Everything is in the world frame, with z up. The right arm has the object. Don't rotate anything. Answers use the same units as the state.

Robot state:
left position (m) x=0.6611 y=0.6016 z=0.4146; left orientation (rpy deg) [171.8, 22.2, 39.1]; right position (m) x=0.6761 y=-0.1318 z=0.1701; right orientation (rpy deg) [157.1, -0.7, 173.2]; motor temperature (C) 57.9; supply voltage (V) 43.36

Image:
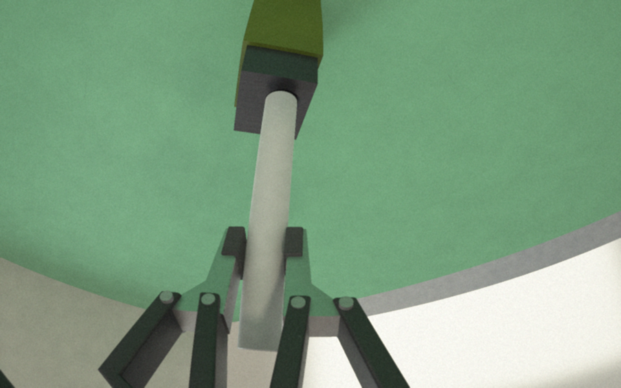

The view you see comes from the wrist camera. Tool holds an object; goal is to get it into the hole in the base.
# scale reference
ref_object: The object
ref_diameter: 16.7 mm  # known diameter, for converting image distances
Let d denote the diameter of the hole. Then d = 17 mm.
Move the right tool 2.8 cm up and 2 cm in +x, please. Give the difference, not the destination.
x=0.0200 y=0.0000 z=0.0280
